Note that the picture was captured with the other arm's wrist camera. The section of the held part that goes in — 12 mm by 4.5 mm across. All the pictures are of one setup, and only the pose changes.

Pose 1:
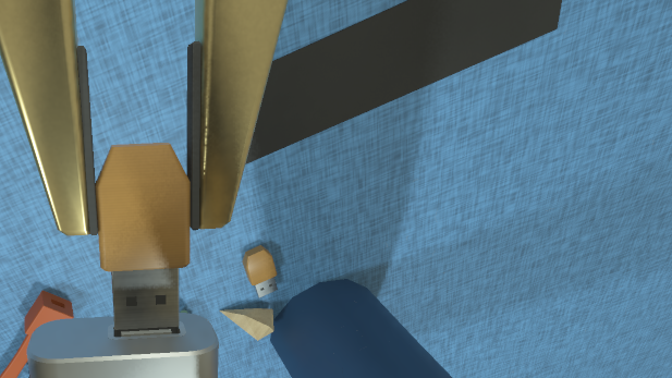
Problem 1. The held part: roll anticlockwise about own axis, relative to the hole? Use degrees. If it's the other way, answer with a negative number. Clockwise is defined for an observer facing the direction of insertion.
0
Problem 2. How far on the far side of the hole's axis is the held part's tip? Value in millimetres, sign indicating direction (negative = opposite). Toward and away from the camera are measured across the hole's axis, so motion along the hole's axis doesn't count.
0.0
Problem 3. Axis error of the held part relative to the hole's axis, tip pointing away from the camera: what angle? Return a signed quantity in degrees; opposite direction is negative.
0
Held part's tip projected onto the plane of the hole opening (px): (146, 330)

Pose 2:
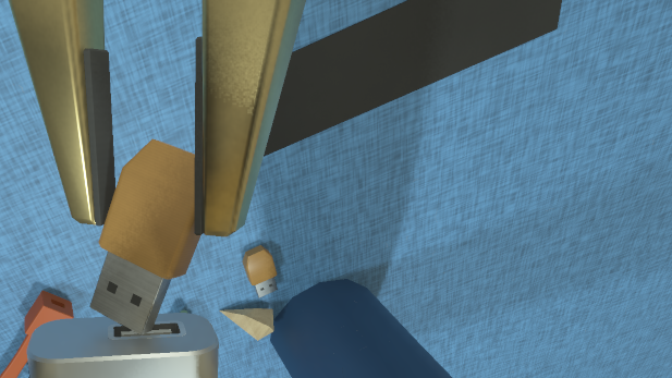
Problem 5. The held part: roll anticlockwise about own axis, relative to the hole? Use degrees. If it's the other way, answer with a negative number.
-32
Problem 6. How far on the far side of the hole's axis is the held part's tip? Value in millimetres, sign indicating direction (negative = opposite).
0.4
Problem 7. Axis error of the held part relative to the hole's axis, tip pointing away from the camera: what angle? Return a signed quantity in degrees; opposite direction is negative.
-1
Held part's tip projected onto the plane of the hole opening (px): (120, 330)

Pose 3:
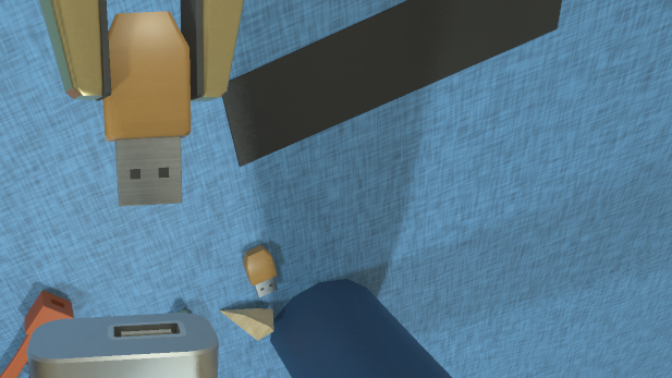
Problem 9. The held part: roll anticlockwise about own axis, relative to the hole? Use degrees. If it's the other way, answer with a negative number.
0
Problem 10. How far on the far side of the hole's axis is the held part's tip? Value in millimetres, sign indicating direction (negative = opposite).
10.3
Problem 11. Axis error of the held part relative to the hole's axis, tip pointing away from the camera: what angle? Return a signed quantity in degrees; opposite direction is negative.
-8
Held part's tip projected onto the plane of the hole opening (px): (152, 309)

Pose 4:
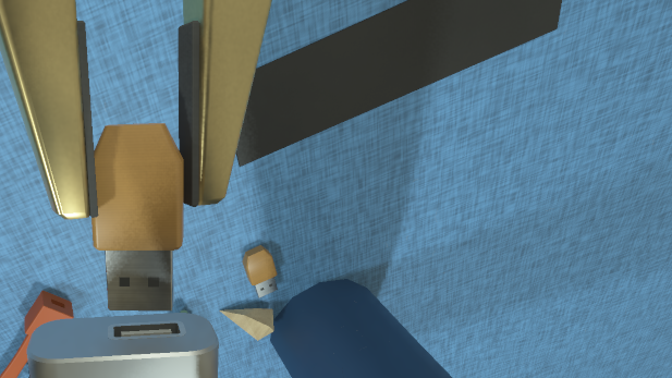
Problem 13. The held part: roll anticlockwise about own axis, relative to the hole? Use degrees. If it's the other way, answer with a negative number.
-10
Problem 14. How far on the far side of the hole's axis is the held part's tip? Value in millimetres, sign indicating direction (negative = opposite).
1.4
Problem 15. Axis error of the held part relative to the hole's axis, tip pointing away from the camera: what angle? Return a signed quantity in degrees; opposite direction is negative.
0
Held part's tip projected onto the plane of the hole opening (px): (141, 327)

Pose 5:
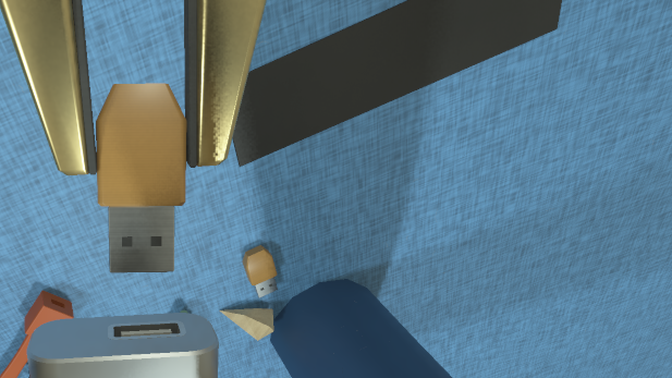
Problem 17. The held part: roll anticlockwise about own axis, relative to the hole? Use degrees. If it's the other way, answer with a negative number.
-1
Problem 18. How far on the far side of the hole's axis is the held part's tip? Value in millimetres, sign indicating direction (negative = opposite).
3.9
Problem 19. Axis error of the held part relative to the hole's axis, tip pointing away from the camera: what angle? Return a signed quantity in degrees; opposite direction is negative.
-9
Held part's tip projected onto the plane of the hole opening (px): (143, 321)

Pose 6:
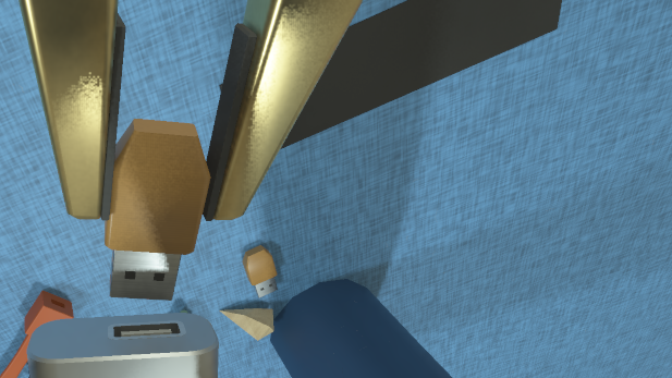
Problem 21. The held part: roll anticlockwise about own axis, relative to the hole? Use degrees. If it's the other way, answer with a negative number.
0
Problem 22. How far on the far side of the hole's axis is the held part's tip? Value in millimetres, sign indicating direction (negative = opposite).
4.2
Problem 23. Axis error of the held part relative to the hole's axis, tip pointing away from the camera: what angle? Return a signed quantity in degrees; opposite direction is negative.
19
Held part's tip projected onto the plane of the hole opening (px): (141, 321)
